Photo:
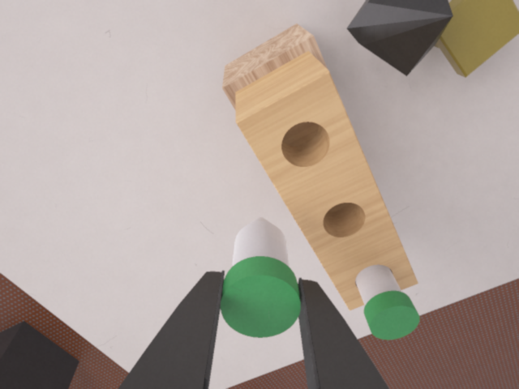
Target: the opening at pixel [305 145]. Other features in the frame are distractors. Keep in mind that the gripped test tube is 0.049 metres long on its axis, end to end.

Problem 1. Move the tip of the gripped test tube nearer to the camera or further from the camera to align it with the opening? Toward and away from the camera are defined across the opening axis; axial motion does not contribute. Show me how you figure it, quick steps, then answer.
Tip at (260, 222), opening at (305, 145)
Gap along the axis ≈ 13.0 mm
Pushed straight in, it lands at (258, 204)
Its miss has a component of 47.2 px further from the camera
Scale that way ≈ 2.14 px/mm
Offset = 47.2 / 2.14 = 22.1 mm
=> Nearer
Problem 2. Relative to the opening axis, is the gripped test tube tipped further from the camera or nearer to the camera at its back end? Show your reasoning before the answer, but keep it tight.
Tip at (260, 222)
30 mm back along its center line: (260, 267)
If it were straight, that would be at (266, 275)
The difference has a component of 8.8 px nearer to the camera
At about 2.32 px/mm, that's 8.8 / 2.32 = 3.8 mm
Its back end leans asin(3.8 / 30) = 7° that way, so its tip points further from the camera
=> Nearer
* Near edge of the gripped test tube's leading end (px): (259, 217)
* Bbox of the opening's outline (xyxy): [281, 121, 329, 166]
